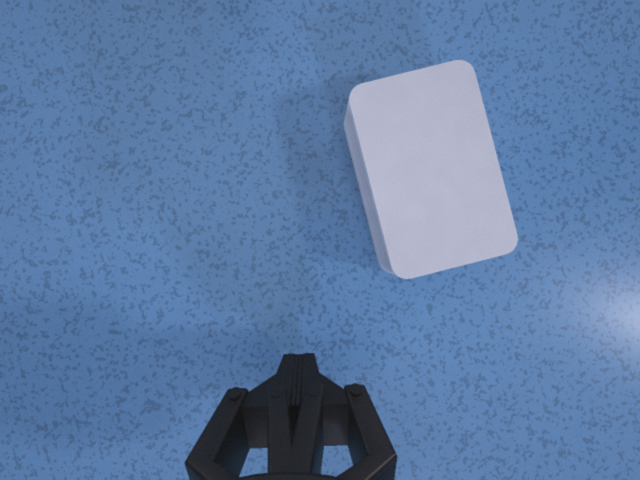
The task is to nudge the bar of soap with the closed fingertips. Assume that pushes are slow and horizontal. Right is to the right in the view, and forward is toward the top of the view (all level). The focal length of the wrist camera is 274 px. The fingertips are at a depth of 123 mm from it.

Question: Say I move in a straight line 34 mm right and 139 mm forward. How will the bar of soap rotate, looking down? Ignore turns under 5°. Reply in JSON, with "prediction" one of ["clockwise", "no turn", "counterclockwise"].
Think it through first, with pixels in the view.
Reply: The push goes from (300, 372) to (374, 64).
In the view, it goes mostly up.
The center of mass is at (422, 176).
The push's line passes left of the center of mass.
Pushing up, left of the center of mass, turns it clockwise.
Answer: {"prediction": "clockwise"}

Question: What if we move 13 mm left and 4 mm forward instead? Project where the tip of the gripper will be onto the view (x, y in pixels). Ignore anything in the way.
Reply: (270, 363)
